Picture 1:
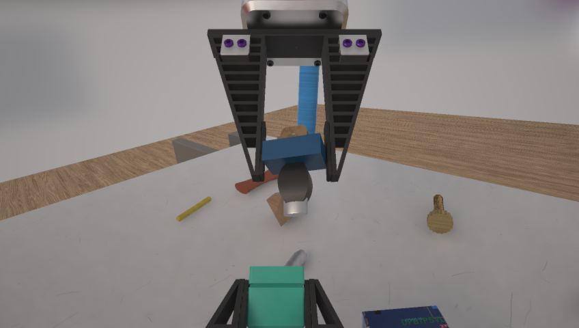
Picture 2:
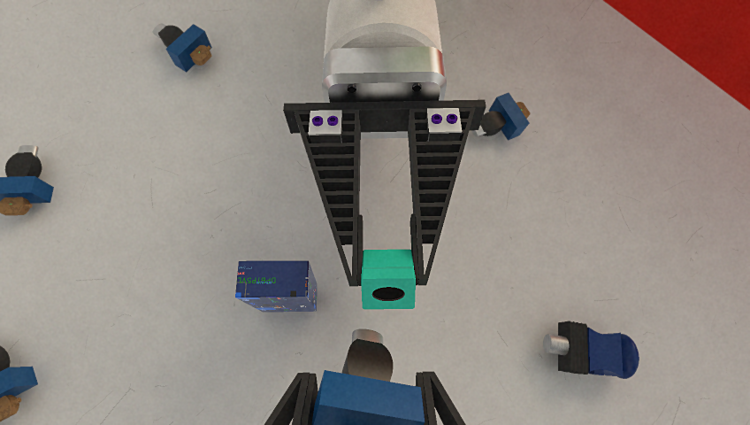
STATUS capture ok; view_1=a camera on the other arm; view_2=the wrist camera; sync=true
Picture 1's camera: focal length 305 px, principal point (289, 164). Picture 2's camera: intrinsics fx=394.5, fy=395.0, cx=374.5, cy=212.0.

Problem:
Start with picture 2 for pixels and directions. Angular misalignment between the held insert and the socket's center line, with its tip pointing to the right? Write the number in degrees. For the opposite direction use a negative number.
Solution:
0
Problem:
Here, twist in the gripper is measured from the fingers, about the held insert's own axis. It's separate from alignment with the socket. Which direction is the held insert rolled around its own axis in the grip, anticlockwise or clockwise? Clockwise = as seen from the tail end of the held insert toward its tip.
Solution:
Clockwise
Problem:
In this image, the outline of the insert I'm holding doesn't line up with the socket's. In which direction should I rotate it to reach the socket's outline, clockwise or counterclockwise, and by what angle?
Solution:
Counterclockwise, 15°.
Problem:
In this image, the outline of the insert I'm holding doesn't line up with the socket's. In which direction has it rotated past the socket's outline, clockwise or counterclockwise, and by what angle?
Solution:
Clockwise, 15°.
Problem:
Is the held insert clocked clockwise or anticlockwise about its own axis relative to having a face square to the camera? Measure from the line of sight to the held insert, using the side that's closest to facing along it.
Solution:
Clockwise
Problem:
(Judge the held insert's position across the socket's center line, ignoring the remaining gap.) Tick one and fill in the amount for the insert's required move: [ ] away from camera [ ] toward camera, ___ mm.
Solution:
Away from camera, 1.1 mm
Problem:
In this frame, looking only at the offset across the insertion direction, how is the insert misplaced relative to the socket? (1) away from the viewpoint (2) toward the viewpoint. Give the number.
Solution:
2
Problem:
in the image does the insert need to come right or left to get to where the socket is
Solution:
right
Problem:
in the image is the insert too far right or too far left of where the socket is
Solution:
too far left
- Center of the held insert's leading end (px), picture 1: (295, 214)
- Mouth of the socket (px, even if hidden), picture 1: (277, 268)
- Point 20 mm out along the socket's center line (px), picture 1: (278, 225)
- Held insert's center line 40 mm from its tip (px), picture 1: (295, 143)
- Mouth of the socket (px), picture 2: (388, 294)
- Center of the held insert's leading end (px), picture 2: (367, 334)
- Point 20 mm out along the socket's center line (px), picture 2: (389, 327)
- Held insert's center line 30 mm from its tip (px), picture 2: (365, 406)
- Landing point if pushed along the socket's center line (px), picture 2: (369, 292)
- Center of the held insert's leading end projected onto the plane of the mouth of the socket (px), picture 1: (296, 268)
